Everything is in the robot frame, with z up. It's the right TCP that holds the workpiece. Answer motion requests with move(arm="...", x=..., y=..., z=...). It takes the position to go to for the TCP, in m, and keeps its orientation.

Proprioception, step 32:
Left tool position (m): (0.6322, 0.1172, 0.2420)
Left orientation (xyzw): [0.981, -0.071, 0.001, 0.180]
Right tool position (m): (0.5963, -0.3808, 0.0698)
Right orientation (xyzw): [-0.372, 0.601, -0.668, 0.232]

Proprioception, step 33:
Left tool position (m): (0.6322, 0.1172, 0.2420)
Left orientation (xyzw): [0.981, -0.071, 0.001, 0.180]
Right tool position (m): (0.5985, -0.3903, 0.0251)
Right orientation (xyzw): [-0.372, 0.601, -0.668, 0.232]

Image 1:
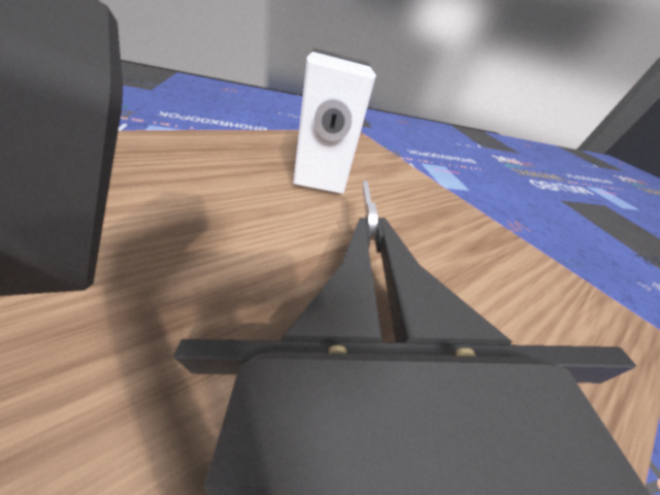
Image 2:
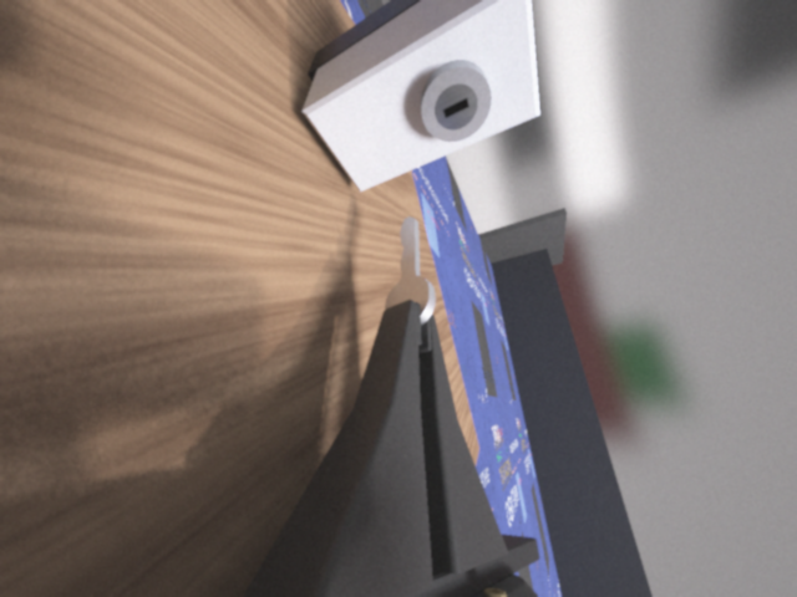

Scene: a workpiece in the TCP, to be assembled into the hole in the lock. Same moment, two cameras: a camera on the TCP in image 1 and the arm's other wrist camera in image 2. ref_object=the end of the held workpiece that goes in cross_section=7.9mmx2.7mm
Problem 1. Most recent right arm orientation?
[-0.372, 0.601, -0.668, 0.232]
